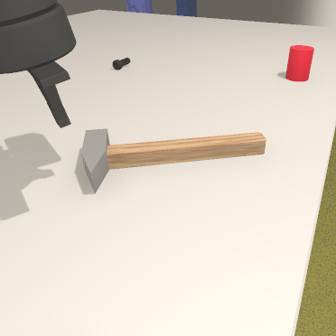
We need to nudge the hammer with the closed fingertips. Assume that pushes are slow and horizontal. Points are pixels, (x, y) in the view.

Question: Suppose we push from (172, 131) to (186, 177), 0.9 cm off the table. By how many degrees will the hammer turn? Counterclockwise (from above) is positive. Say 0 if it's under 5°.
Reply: -42
